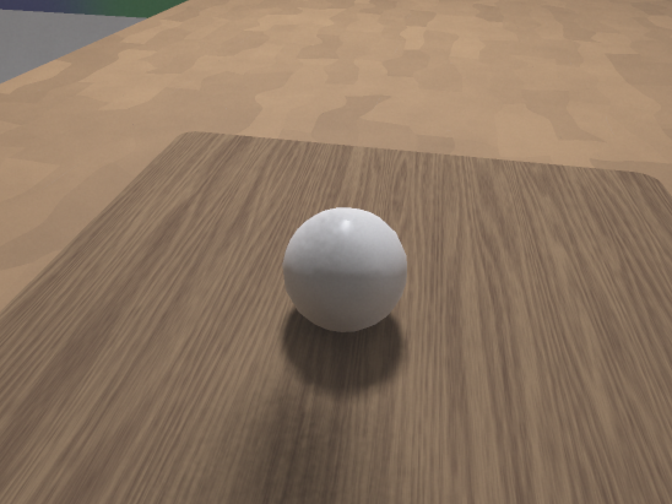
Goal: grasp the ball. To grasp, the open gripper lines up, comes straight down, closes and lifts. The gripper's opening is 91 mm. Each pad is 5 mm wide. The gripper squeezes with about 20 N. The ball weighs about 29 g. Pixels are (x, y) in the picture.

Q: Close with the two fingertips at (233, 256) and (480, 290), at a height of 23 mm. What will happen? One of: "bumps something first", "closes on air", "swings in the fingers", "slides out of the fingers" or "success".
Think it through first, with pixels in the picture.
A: Way in: clear.
The fingers overlap it by 23 mm from their tips.
Width at the pads: 44 mm
Once gripped, the pads press on it head-on.
Weight: about 29 g
Center of mass: (344, 269), 1 mm horizontally from the middle of where it's gripped
The pads can hold that.
Answer: success
